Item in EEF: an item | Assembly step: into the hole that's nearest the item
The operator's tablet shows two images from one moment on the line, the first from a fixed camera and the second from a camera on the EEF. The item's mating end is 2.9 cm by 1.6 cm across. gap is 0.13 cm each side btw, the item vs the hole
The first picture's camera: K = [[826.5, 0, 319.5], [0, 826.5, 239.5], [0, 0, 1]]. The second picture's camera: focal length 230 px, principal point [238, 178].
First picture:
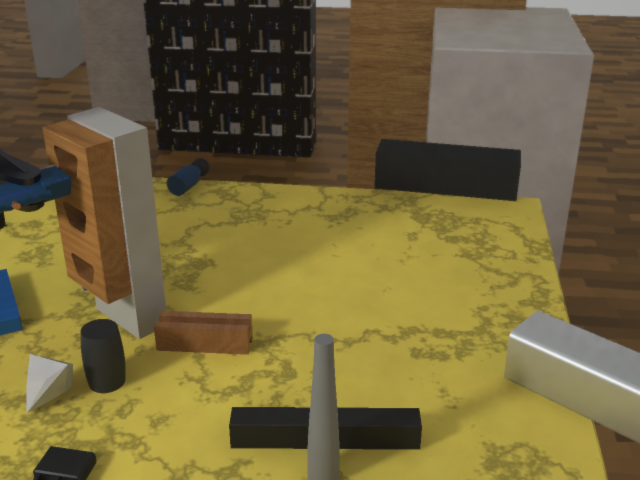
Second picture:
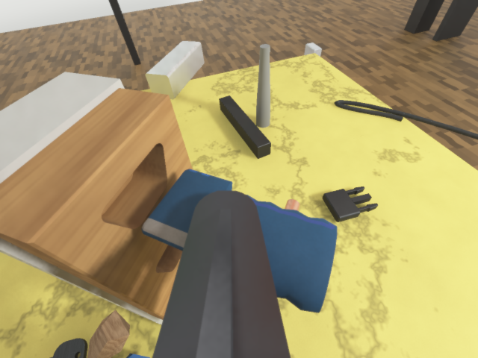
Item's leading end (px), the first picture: [63, 180]
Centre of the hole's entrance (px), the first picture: [66, 162]
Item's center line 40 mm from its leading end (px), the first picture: [7, 196]
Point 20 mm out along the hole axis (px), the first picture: [40, 170]
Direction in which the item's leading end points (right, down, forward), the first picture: [0.76, -0.32, 0.57]
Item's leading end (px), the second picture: [171, 207]
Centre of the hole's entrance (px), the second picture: [144, 190]
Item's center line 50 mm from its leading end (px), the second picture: [306, 257]
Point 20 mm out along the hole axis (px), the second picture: [198, 204]
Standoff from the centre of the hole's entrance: 5.6 mm
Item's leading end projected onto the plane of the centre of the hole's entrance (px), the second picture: [158, 203]
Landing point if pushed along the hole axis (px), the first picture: [70, 178]
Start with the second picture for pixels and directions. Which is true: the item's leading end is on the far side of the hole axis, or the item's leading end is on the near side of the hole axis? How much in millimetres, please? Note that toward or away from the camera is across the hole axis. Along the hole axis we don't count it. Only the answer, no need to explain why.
Far side, 10.9 mm
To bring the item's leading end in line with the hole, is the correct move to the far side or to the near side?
Near side
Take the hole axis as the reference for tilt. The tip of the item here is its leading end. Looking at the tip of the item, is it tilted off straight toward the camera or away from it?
Away
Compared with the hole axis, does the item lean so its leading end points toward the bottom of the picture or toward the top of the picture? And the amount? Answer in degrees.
Up, 4°
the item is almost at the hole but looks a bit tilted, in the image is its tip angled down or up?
its tip is angled up.
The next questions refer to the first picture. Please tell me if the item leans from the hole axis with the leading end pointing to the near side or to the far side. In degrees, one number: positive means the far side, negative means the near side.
-4
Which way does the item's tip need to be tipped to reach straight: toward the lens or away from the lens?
Away from the lens, by 4°.
